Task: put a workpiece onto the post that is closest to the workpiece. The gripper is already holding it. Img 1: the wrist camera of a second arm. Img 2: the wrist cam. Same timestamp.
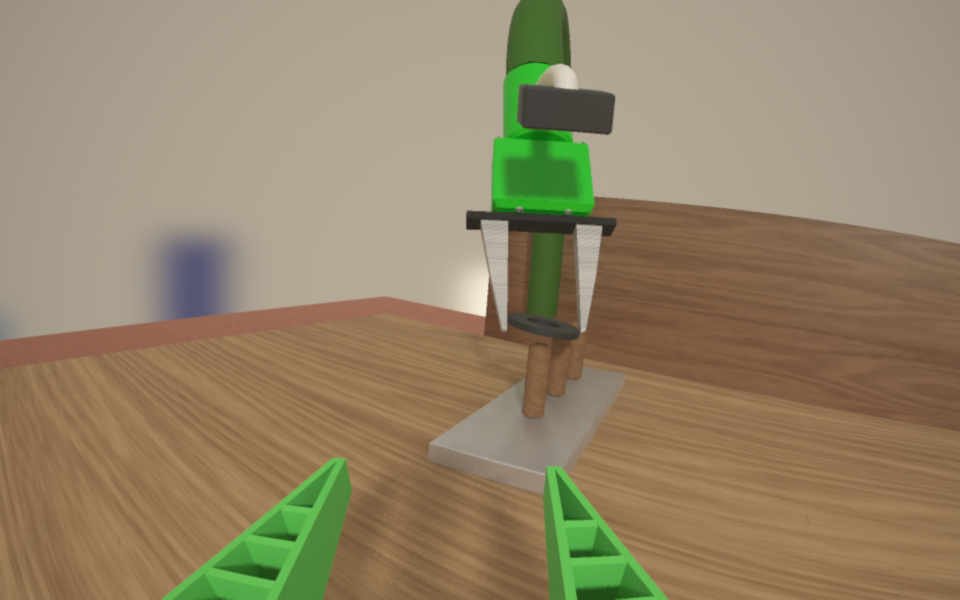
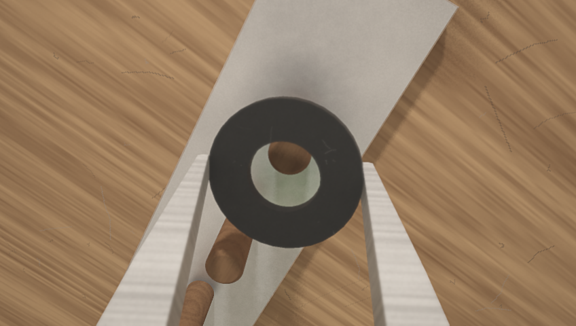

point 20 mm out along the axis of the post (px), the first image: (543, 314)
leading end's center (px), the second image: (285, 173)
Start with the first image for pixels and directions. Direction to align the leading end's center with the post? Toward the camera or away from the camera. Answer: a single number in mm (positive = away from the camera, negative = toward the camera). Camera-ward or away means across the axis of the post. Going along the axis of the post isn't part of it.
-3.1
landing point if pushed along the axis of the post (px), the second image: (287, 163)
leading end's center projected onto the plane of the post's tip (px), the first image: (540, 343)
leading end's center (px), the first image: (542, 329)
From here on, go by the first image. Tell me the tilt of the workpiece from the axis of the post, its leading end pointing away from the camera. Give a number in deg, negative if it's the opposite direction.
-1
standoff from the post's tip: 10.0 mm
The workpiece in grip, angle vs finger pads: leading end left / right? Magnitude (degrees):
Can't tell exactly from this view: somewhere between 23° left and 12° right. I'd look again from closer, or from another side.
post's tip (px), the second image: (289, 155)
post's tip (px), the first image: (540, 344)
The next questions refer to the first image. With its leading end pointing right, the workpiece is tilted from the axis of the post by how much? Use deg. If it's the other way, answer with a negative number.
-7
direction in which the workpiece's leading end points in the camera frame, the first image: [-0.21, 0.97, 0.15]
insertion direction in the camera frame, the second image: [0.06, -0.32, 0.95]
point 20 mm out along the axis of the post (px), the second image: (286, 174)
